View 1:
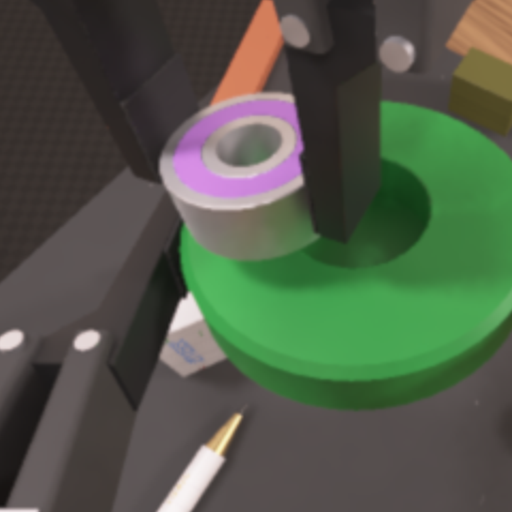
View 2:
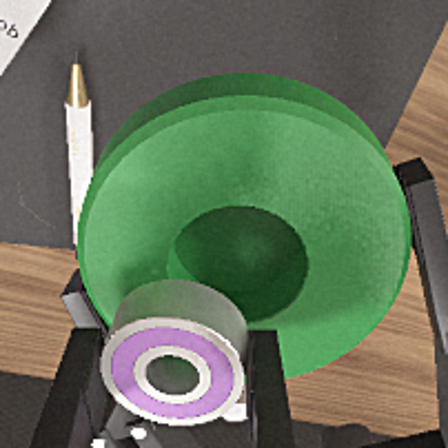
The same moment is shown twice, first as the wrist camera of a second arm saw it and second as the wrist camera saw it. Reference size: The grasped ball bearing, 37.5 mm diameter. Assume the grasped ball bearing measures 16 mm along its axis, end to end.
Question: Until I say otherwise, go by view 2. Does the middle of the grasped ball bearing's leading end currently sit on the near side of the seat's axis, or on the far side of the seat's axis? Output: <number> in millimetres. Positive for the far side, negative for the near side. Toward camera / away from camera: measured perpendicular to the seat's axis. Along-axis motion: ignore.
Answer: 15

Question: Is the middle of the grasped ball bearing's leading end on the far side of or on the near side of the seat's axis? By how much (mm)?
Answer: Far side, 15 mm

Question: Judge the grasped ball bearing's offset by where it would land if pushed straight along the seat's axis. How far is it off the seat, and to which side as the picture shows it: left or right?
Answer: 15 mm to the left

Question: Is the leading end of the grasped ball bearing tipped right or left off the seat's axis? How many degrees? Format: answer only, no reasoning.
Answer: Right, 5°

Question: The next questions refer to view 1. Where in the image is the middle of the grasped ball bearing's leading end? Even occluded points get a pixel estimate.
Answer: (267, 197)

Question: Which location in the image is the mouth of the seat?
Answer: (357, 206)

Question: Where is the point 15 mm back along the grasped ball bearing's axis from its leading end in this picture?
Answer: (250, 148)

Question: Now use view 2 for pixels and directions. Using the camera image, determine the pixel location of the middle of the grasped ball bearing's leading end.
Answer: (181, 336)

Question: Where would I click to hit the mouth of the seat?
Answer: (238, 269)

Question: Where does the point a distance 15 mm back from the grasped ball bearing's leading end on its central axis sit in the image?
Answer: (173, 372)

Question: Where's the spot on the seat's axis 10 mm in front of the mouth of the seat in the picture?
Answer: (238, 291)

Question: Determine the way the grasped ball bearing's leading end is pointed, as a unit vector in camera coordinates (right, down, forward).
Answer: [0.06, -0.67, 0.74]

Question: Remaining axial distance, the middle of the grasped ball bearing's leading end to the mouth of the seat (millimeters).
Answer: 12 mm

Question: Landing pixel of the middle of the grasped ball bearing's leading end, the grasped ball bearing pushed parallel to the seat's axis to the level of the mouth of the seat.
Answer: (183, 310)

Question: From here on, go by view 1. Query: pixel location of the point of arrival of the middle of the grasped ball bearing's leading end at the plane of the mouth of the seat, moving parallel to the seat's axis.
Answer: (276, 229)
